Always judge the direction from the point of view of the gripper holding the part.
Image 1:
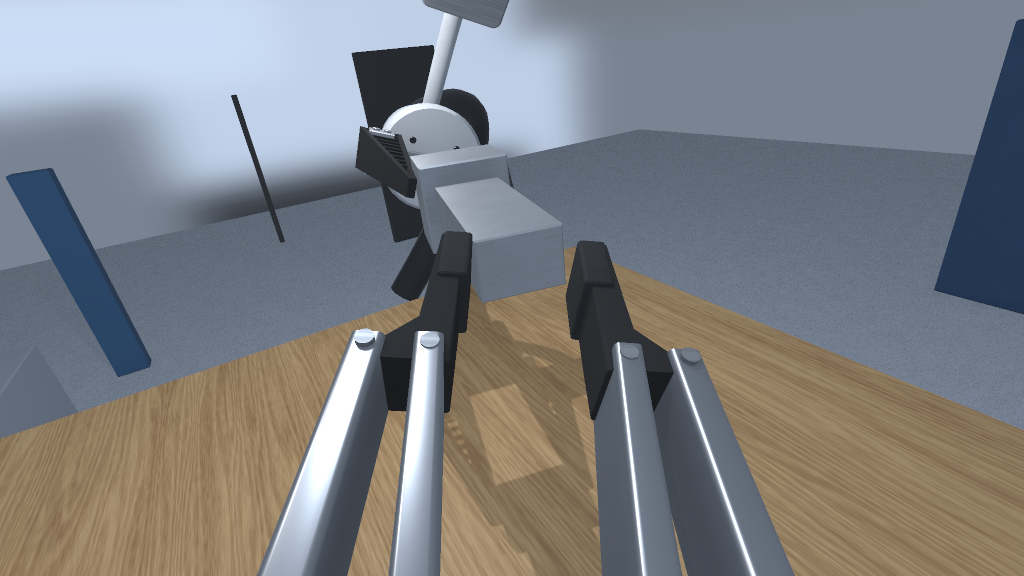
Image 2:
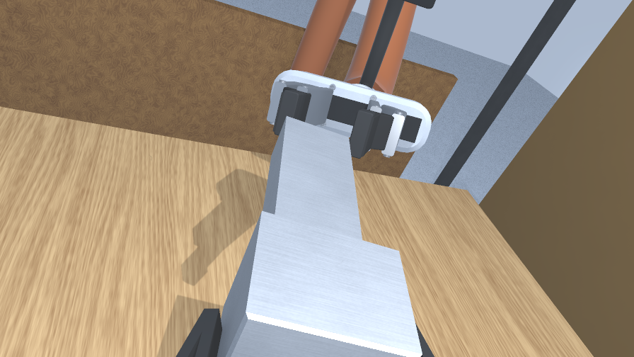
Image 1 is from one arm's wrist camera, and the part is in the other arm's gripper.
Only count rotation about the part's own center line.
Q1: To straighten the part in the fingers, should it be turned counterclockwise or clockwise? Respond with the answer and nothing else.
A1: counterclockwise

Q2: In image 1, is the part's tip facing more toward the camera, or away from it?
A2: toward

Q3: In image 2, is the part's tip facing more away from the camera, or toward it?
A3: away
